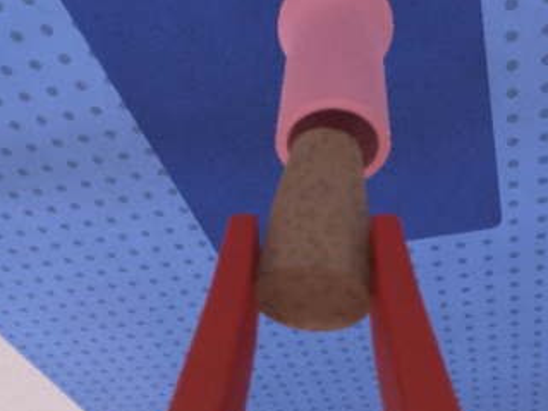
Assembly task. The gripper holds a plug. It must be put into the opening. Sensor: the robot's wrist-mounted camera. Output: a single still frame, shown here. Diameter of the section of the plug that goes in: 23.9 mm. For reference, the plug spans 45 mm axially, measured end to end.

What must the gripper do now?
Swing the plug's rear end 3° right, pivoting on its tip. Move the plug 1.7 mm right and 1.7 mm closer to the camera. Then guide it straight in.
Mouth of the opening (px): (332,145)
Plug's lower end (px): (326,155)
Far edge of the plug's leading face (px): (325,179)
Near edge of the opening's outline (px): (334,108)
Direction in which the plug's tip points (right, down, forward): [0.08, -0.69, 0.72]
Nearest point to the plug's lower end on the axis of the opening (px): (332,150)
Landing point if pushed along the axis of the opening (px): (326,150)
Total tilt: 3°
